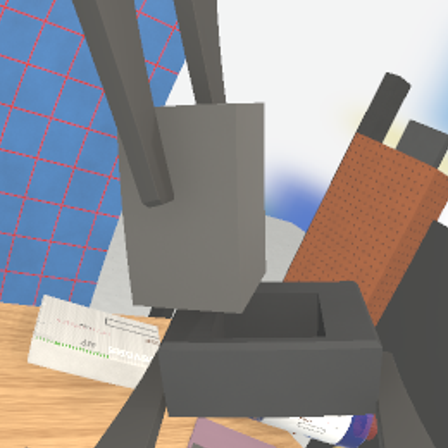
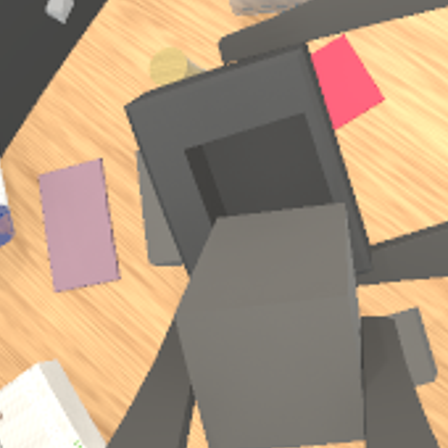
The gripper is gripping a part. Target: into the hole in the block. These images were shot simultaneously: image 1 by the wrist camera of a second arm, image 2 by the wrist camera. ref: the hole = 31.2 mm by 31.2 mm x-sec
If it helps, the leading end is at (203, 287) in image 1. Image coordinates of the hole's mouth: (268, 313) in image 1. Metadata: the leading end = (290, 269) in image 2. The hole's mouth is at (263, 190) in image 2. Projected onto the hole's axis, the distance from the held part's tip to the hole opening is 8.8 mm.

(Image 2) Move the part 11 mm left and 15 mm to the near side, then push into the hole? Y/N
No. Roll the part 9.8 degrees counterclockwise, as seen from its back end. Then make that move, and push it straight in.
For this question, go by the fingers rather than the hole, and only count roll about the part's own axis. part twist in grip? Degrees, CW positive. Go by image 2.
-8.0°
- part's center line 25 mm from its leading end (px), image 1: (198, 202)
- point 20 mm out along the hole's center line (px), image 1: (267, 248)
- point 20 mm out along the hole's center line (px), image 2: (255, 216)
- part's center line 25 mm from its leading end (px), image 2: (283, 315)
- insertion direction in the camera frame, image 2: [-0.04, -0.28, 0.96]
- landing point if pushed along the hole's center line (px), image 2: (292, 256)
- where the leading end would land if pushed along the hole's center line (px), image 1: (205, 315)
